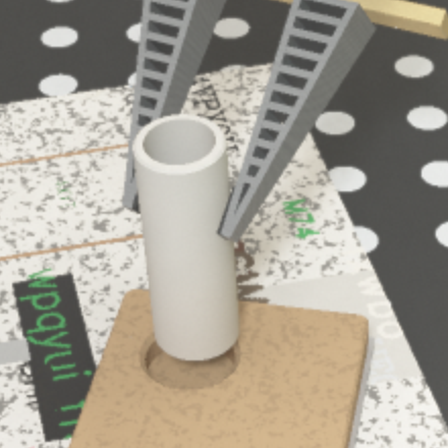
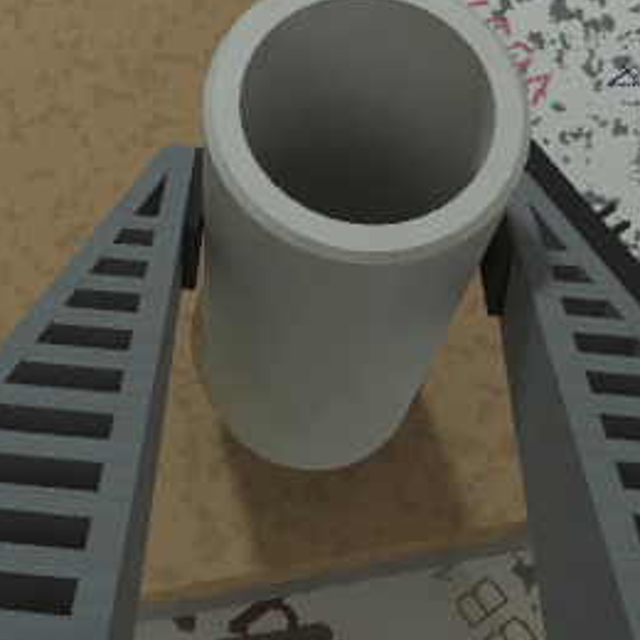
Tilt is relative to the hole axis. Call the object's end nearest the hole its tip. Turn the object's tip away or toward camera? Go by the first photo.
toward
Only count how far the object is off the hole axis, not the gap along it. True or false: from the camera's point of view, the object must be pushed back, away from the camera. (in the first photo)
False
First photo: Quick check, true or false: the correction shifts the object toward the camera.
True
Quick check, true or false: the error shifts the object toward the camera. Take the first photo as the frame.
False
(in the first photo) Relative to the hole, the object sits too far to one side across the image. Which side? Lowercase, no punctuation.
right
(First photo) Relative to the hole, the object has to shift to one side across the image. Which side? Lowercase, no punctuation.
left
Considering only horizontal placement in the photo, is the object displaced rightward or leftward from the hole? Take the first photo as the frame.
It's displaced rightward.
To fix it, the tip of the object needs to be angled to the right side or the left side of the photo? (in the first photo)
It needs to be angled to the left side.
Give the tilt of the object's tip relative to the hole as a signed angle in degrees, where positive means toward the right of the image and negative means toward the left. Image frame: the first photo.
+2°
